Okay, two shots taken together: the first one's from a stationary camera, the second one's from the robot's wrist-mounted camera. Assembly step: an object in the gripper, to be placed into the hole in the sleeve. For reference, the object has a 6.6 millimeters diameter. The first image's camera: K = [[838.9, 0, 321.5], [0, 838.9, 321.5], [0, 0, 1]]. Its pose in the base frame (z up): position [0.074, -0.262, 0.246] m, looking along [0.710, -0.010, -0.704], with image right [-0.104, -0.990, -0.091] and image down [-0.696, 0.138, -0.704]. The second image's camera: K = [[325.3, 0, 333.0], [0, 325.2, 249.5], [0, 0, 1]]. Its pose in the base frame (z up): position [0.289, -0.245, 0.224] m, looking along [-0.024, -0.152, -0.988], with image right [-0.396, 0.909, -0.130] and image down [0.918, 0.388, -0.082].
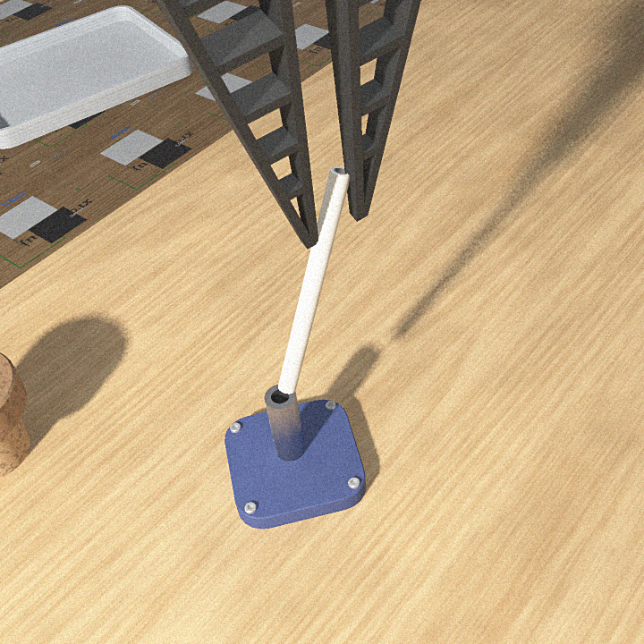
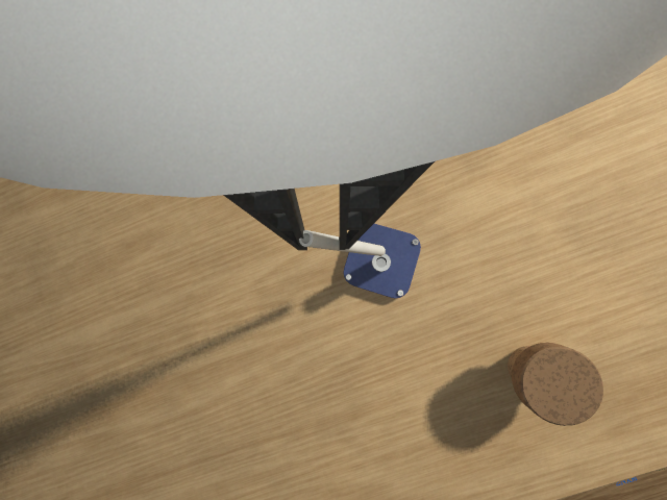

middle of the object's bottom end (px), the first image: (287, 387)
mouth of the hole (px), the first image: (280, 396)
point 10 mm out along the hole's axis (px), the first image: (276, 378)
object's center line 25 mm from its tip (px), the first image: (300, 332)
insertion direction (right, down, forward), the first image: [0.09, 0.70, 0.70]
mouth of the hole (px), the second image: (381, 262)
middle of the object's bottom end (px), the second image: (380, 250)
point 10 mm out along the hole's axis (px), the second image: (381, 261)
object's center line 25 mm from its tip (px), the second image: (364, 248)
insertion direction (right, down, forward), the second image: [0.13, 0.08, 0.99]
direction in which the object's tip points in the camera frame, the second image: [0.47, 0.06, 0.88]
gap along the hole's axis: 10.7 mm
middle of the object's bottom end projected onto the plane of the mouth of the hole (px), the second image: (380, 252)
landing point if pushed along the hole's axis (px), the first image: (290, 406)
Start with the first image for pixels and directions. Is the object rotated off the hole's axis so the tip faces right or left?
left
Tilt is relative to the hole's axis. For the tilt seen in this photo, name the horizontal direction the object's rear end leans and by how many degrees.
Right, 19°
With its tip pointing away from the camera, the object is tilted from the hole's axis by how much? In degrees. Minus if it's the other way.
-8
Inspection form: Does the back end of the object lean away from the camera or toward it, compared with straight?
The back end leans 8° away from the camera.
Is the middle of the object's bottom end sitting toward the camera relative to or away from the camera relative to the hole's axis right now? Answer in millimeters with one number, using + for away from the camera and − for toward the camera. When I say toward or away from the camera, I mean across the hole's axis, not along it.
-5.9
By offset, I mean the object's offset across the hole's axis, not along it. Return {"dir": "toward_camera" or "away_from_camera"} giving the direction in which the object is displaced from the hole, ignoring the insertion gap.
{"dir": "toward_camera"}
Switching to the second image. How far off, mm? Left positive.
0.8 mm
